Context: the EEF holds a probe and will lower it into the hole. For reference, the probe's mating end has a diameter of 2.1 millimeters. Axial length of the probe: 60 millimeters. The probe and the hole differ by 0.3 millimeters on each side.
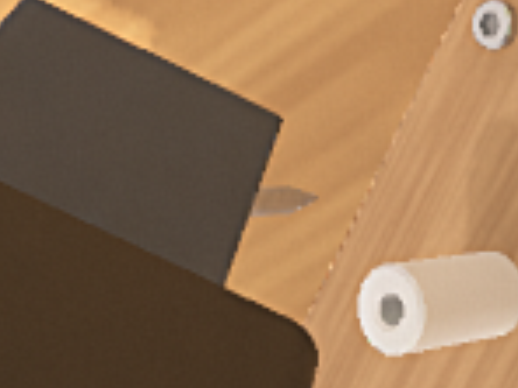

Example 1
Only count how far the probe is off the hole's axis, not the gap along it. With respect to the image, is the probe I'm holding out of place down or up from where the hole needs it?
up
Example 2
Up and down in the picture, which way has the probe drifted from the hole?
Up
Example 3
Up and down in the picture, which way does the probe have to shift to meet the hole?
Down
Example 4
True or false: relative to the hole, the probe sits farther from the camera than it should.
False
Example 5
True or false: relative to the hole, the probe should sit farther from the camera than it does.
True
